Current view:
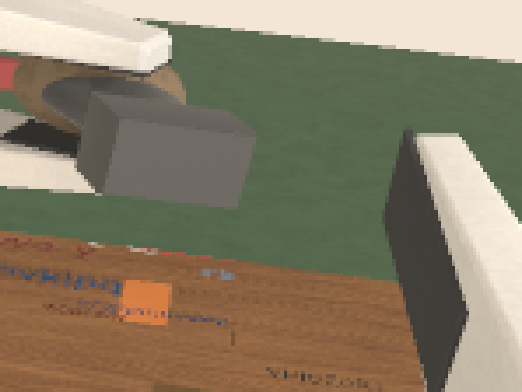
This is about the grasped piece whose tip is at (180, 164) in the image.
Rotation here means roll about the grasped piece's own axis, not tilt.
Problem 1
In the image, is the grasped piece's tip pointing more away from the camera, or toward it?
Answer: Toward
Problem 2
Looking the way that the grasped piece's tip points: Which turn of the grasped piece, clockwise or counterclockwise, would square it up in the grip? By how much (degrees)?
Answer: Clockwise, 8 deg
